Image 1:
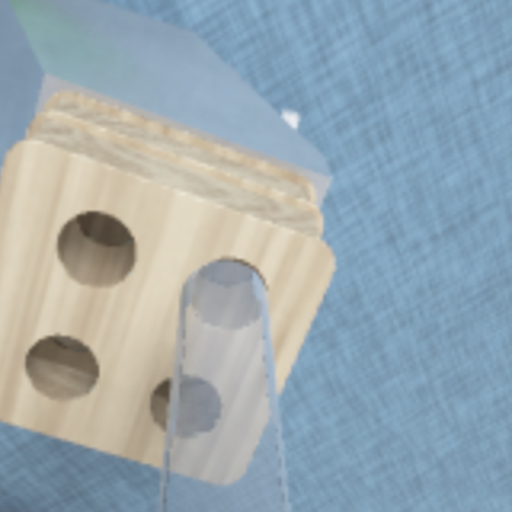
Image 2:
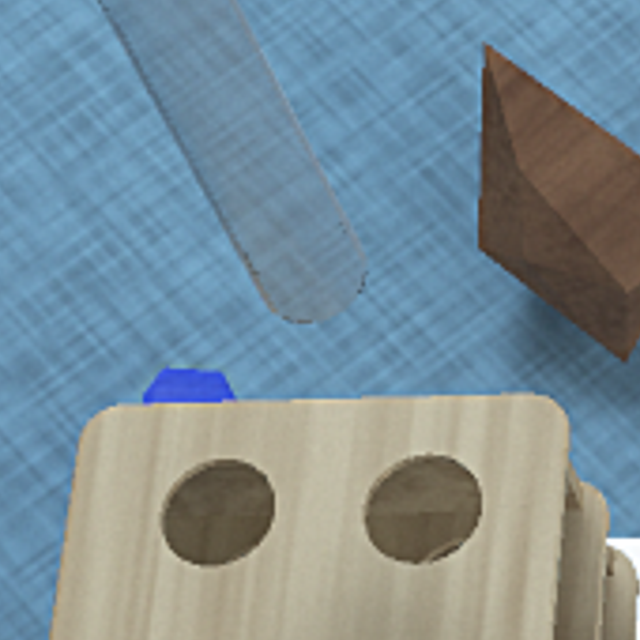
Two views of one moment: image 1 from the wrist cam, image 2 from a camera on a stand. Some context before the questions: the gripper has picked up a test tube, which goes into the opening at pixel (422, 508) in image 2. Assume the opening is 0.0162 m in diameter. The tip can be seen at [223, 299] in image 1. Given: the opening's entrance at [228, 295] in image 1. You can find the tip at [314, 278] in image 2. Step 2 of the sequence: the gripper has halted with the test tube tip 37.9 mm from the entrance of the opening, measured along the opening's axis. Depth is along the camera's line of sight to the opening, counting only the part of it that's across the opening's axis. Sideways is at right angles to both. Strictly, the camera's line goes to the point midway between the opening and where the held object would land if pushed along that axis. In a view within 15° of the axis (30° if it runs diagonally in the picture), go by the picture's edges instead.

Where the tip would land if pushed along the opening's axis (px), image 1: [223, 224]
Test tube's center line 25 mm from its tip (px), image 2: [261, 177]
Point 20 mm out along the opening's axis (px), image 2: [384, 438]
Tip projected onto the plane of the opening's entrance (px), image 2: [388, 417]
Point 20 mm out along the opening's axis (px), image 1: [229, 336]
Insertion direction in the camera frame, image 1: [0.00, -0.53, 0.85]
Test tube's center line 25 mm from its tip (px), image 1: [223, 370]
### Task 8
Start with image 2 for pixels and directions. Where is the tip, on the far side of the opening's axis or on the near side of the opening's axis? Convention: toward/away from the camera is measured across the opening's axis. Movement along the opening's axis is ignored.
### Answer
Far side
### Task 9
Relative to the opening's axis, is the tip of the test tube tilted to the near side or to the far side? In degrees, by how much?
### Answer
0.0°
